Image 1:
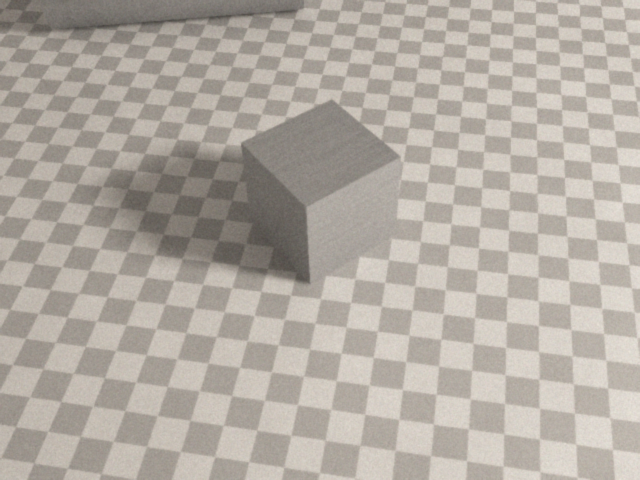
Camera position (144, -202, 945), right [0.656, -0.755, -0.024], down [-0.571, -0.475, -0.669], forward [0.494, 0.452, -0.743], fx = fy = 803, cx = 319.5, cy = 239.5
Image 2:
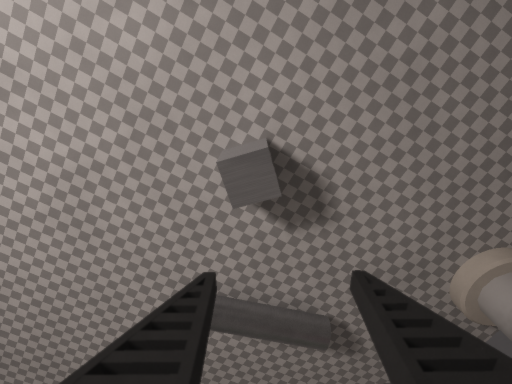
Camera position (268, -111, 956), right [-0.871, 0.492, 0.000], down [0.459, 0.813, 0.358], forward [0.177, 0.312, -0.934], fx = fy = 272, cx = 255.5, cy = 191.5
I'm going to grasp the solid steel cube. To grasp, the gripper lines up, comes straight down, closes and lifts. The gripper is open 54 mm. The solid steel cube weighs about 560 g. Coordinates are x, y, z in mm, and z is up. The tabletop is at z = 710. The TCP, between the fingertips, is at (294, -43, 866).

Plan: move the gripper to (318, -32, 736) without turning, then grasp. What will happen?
It slips out as the fingers close.

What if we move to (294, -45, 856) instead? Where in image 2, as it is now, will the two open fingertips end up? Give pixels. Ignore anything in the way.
(217, 262) and (341, 261)

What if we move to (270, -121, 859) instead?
(152, 63) and (320, 60)
